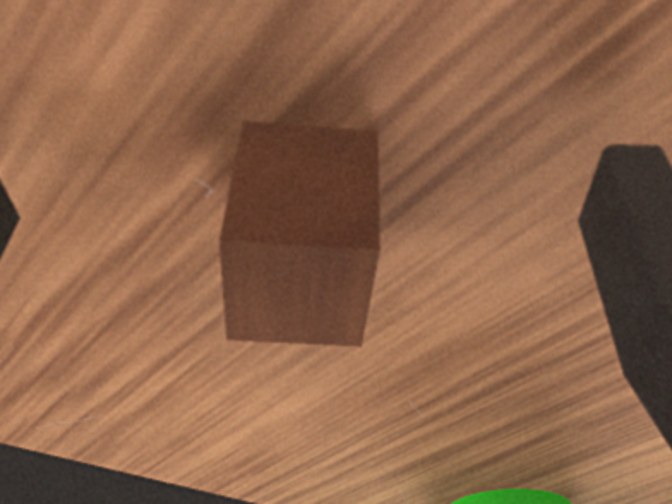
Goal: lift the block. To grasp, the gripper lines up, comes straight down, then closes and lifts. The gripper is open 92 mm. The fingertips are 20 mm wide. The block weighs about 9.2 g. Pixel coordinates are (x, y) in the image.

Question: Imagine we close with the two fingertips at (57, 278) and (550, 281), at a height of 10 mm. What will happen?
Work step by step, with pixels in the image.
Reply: Way in: clear.
The fingers overlap it by 14 mm from their tips.
Width at the pads: 22 mm
Once gripped, the pads press on it head-on.
Weight: about 9.2 g
Center of mass: (302, 234), 12 mm horizontally from the middle of where it's gripped
The pads can hold that.
Answer: It's held firmly, and lifts cleanly.
